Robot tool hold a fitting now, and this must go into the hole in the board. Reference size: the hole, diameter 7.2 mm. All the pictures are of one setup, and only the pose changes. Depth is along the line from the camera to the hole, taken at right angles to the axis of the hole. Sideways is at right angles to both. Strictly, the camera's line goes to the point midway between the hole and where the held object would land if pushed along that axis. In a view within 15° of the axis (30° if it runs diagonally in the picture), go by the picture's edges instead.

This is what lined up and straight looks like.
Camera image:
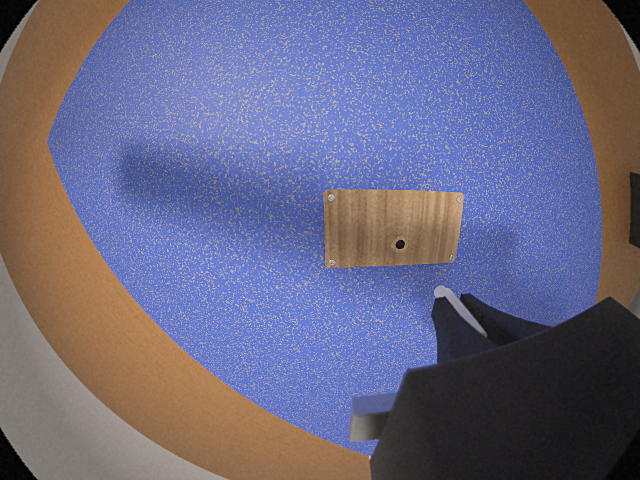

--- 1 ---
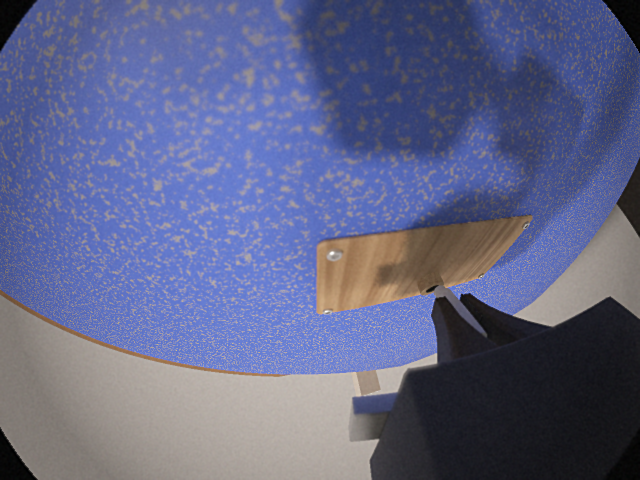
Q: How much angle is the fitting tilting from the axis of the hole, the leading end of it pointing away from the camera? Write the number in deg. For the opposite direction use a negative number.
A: 33
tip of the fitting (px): [439, 290]
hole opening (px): [432, 289]

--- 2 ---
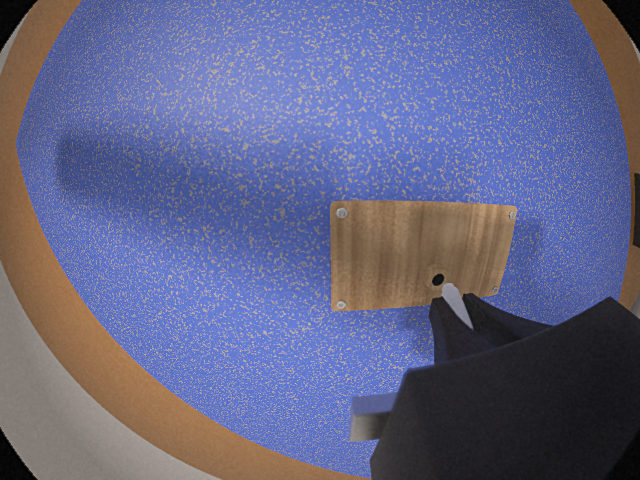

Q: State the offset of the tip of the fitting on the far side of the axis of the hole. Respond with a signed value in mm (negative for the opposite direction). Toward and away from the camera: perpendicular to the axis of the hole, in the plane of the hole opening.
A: 1.2

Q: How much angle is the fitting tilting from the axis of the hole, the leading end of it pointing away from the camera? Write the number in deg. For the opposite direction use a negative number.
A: 4
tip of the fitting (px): [447, 287]
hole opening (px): [438, 279]

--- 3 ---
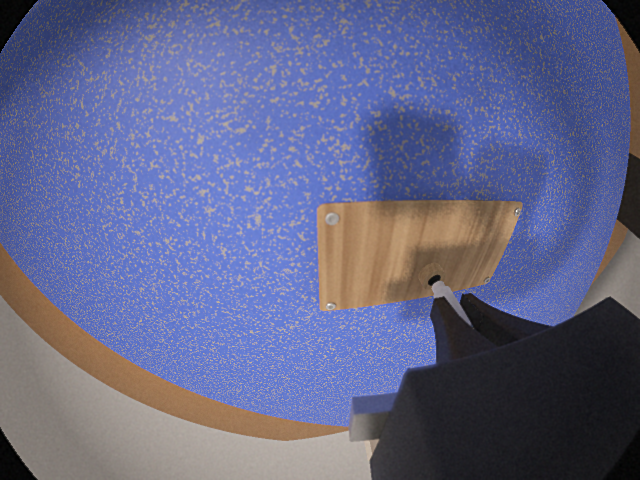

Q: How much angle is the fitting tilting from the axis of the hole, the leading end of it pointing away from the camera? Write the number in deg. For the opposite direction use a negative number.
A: 0
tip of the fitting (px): [437, 285]
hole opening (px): [434, 280]

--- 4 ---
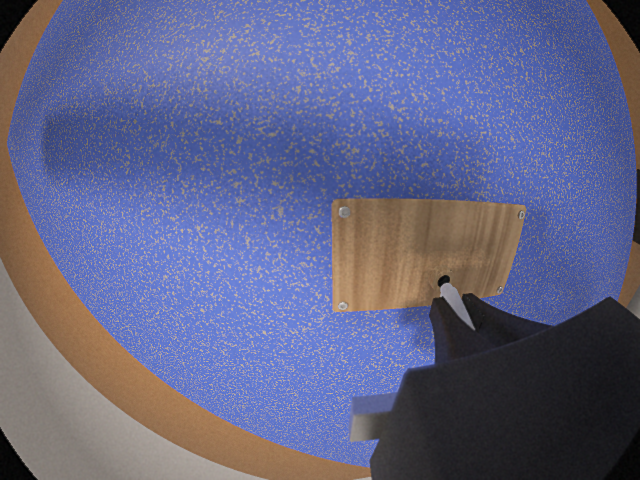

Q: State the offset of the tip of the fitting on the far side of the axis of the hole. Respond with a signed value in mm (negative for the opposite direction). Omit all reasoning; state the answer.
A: 1.4
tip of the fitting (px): [446, 288]
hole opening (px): [443, 281]
